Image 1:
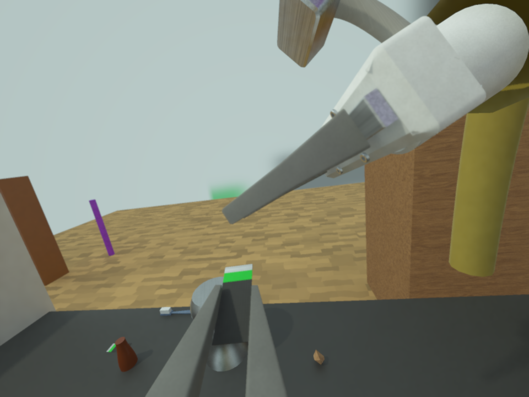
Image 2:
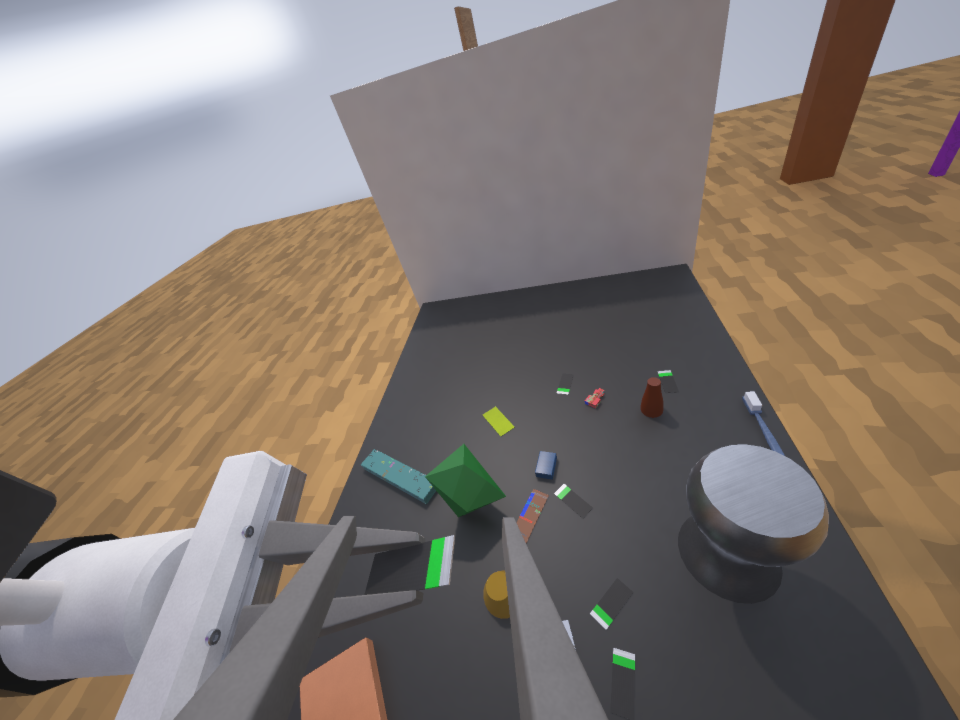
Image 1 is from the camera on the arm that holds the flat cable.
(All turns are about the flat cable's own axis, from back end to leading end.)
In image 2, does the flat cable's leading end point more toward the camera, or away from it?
Toward
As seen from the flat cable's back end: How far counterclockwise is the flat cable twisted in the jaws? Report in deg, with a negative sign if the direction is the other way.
+12
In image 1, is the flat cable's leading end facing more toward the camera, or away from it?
Away
